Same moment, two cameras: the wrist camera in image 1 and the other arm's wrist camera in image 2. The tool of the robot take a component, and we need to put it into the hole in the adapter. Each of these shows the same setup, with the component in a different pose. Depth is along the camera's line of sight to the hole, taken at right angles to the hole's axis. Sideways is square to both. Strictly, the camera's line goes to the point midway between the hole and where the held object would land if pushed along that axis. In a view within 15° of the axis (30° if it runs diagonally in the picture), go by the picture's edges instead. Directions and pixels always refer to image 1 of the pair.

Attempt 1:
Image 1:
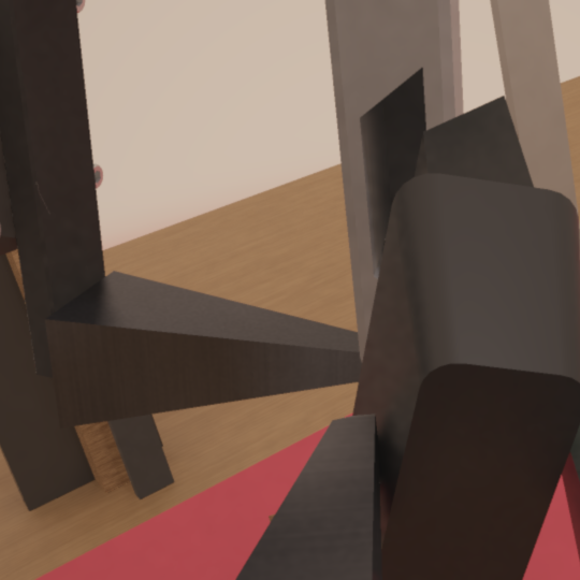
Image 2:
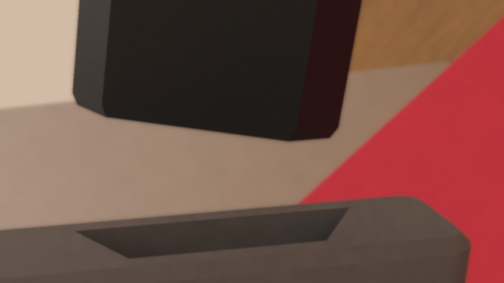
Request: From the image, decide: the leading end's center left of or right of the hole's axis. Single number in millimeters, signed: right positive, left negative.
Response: +6
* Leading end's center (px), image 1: [438, 216]

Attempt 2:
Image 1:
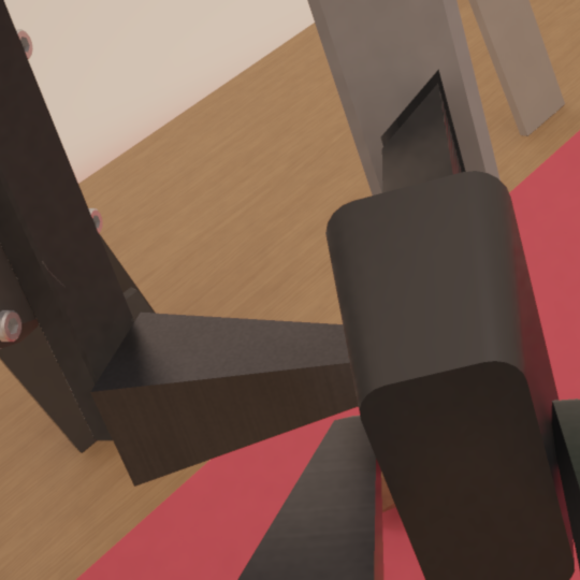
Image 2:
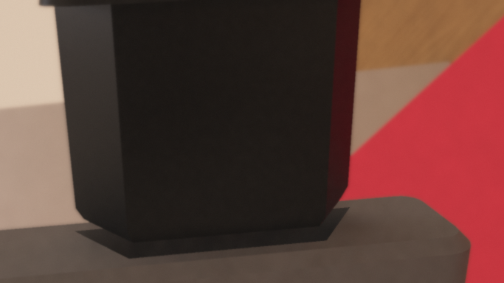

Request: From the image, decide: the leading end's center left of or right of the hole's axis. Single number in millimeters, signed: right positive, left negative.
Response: 0
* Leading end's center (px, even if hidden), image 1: [439, 216]

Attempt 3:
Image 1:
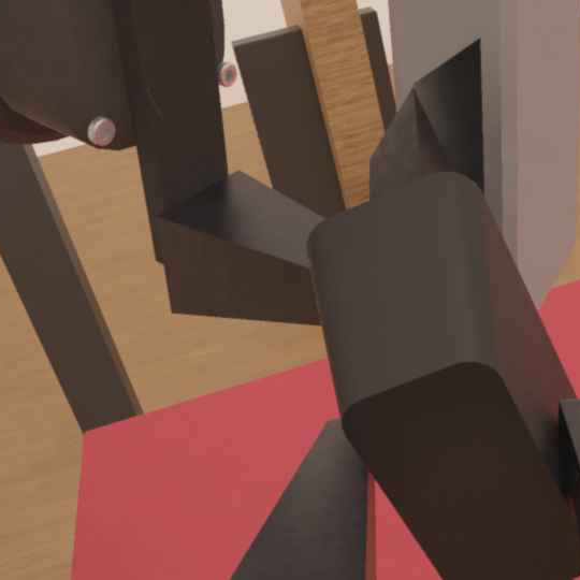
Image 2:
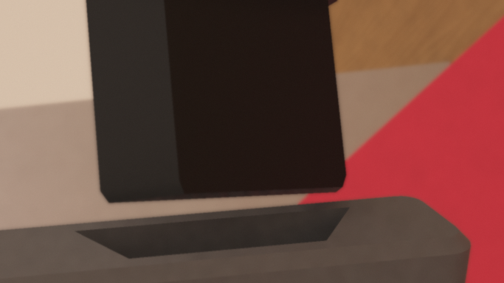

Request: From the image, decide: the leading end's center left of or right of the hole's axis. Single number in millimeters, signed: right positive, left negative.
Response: +3
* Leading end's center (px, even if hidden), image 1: [439, 216]

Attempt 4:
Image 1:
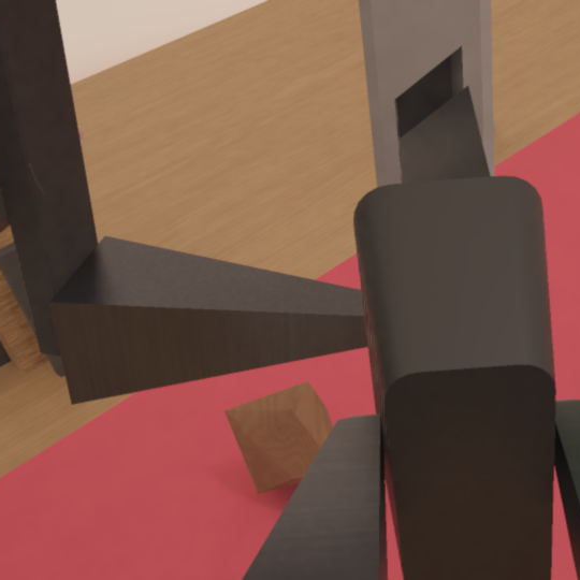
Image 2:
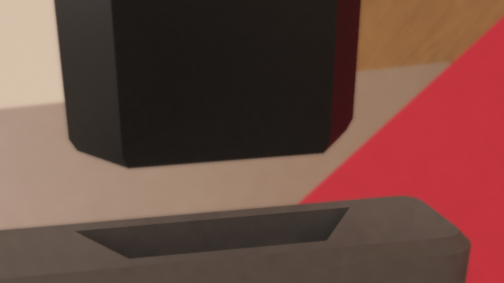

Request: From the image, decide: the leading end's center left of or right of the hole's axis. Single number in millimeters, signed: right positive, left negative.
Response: 0
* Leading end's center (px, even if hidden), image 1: [438, 216]

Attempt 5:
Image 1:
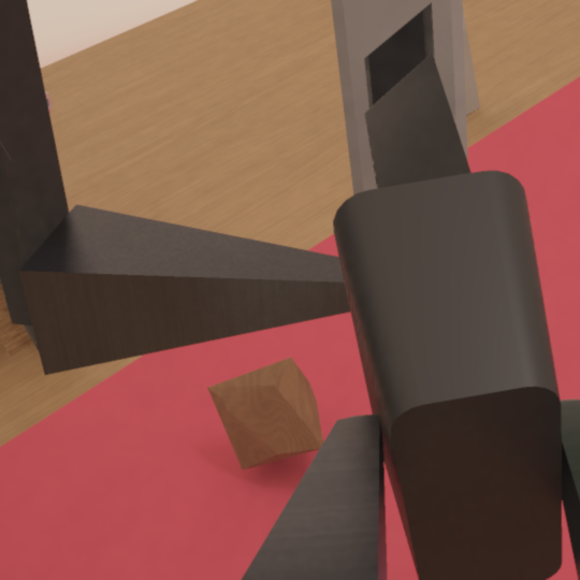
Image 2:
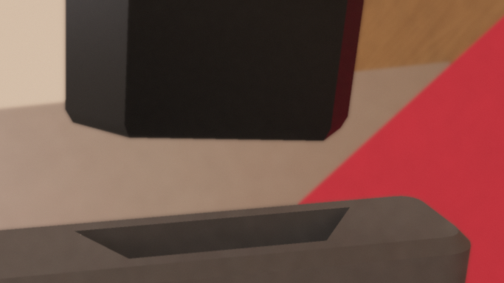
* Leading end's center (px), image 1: [410, 184]

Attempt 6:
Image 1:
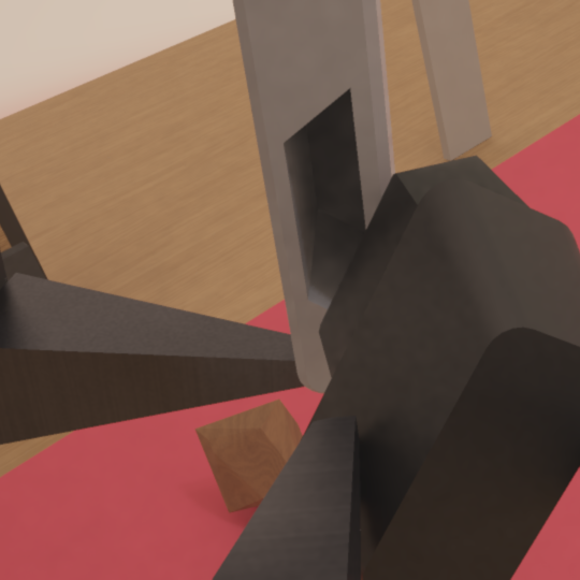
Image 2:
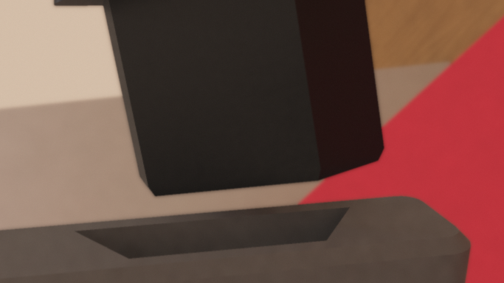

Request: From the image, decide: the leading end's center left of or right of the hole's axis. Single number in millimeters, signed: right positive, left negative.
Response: +7
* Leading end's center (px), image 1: [383, 261]
